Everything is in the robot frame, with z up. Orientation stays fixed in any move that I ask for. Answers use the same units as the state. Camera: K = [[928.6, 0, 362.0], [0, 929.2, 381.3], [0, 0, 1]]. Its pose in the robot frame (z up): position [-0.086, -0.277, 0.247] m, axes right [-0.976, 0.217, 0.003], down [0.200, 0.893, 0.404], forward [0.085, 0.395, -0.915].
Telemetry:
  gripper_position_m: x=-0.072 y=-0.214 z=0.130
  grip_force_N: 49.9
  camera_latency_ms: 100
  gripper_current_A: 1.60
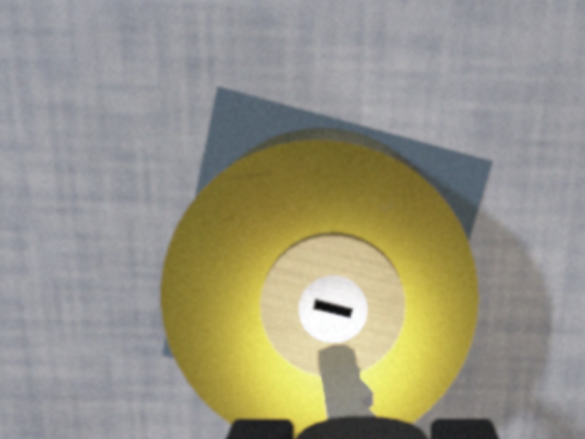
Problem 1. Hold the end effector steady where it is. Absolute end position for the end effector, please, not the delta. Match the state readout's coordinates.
x=-0.072 y=-0.214 z=0.130
